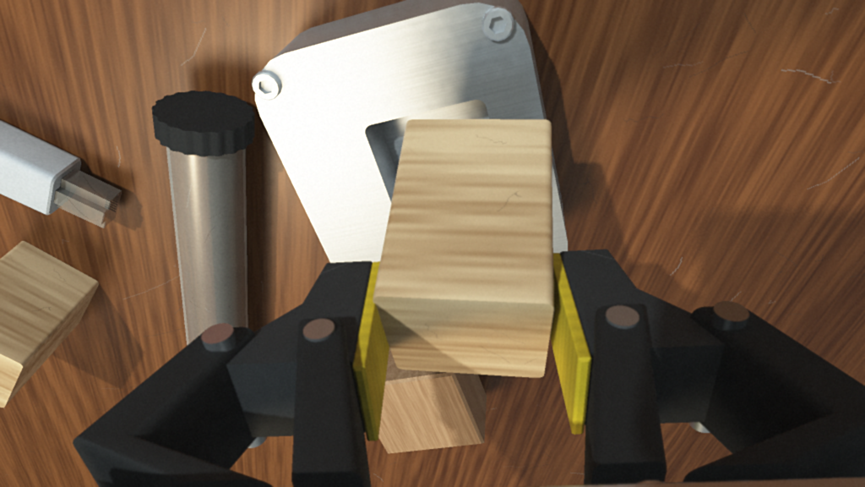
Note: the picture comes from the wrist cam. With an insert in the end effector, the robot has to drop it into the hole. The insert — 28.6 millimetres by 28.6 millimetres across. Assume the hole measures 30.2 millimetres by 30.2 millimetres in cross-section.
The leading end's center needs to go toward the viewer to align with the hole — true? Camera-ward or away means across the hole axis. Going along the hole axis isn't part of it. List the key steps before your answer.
Leading end at [479, 169], hole at [438, 168]
Gap along the axis ≈ 16.3 mm
Pushed straight in, it lands at [482, 137]
Its miss has a component of 37.5 px toward the viewer
Scale that way ≈ 3.73 px/mm
Offset = 37.5 / 3.73 = 10.1 mm
So: No

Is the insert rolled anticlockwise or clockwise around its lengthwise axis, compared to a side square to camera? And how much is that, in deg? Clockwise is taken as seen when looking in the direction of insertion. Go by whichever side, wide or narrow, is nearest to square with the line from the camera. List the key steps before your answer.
Across its leading end, its midline runs from [414, 168] to [547, 170]
Square to the camera, that would run from [413, 164] to [546, 174]
So it's rolled about 5° anticlockwise
So: Anticlockwise, 5°

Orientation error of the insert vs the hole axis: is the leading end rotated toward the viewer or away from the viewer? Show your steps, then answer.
If it were straight, the insert would be seen about 28° from end-on
It's seen about 47° from end-on
Its back end leans 47 - 28 = 19° away from the viewer, so its leading end points toward the viewer
So: Toward

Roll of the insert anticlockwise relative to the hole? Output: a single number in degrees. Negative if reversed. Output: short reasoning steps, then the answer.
Across its leading end, its midline runs from [414, 168] to [547, 170]
Matched to the hole, that would run from [417, 178] to [546, 159]
So it's rolled about 13° clockwise
So: -13
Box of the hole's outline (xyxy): [362, 97, 511, 228]
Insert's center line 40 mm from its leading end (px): [465, 337]
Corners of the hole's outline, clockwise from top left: [362, 126], [483, 97], [511, 208], [400, 228]
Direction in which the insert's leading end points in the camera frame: [0.10, -0.82, 0.57]
